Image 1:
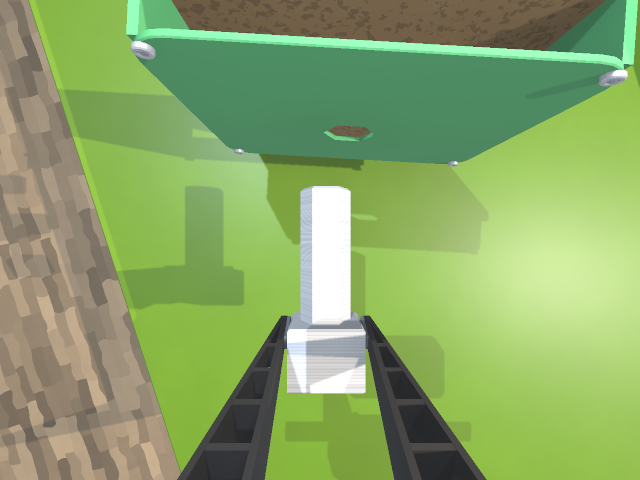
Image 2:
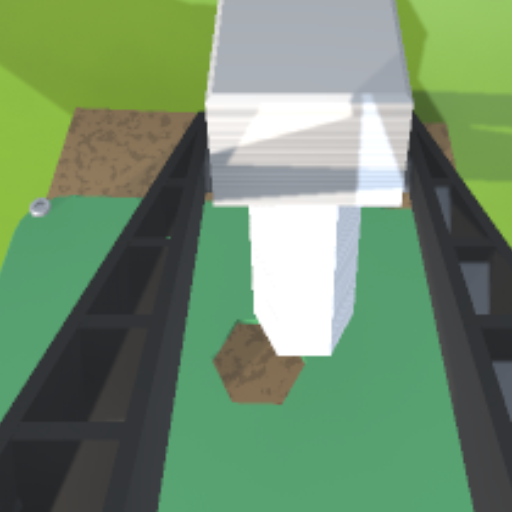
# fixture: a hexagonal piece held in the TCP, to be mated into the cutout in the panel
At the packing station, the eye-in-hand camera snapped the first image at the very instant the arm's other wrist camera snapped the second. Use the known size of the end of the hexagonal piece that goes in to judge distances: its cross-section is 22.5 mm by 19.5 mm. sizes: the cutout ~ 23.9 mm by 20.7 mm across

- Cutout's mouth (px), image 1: x=349, y=133
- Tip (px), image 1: x=325, y=188
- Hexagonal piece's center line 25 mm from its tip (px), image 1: x=325, y=244
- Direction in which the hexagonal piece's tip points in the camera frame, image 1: [0.00, -1.00, -0.01]
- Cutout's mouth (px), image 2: x=258, y=359
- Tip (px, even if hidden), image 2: x=303, y=315
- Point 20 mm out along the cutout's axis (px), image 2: x=261, y=314
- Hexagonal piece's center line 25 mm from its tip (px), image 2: x=304, y=248
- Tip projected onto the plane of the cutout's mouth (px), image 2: x=296, y=376
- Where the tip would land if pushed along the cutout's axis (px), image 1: x=328, y=130

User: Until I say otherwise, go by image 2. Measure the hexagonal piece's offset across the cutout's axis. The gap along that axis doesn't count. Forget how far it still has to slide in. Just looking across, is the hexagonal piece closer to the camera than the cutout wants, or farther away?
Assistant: closer

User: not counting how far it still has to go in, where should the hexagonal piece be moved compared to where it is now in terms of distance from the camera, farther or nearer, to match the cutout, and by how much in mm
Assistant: farther, 3.1 mm

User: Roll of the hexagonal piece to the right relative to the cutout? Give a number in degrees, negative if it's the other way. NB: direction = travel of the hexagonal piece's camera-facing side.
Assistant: 0

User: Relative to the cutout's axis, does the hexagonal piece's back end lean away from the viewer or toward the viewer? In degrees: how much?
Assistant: 1 degree toward
